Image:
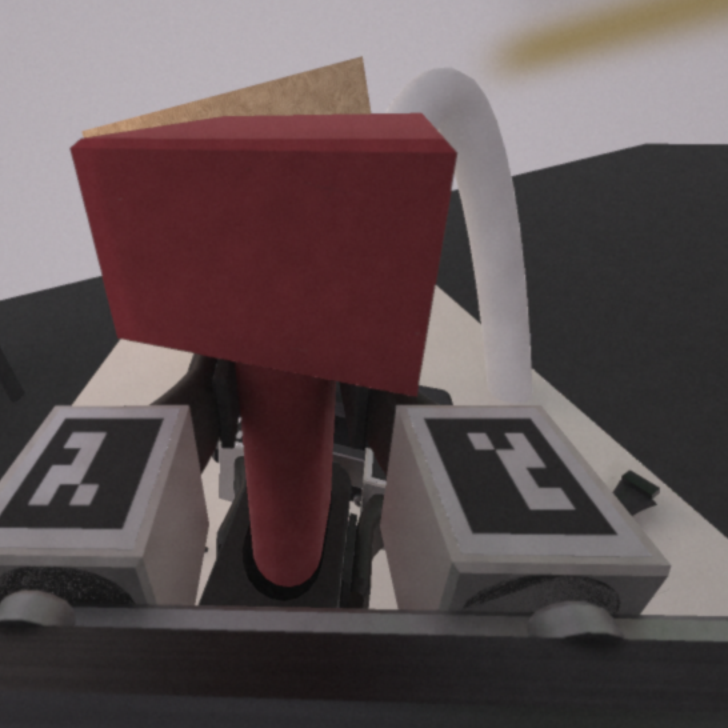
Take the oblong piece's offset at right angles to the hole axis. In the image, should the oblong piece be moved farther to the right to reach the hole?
No

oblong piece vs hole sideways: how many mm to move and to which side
1.1 mm, left

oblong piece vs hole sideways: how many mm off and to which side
1.1 mm, right

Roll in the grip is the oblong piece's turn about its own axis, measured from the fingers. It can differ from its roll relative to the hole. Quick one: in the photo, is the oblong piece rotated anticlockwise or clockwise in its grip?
It's rotated clockwise in its grip.
